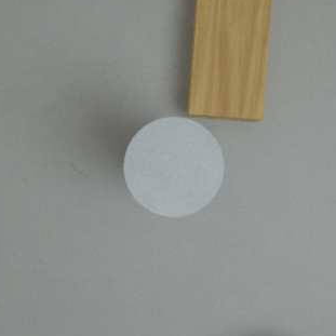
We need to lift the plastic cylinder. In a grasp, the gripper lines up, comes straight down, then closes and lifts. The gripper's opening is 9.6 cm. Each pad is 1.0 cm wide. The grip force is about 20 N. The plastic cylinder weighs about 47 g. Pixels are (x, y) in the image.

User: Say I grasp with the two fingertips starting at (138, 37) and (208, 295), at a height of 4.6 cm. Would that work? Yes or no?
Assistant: Yes
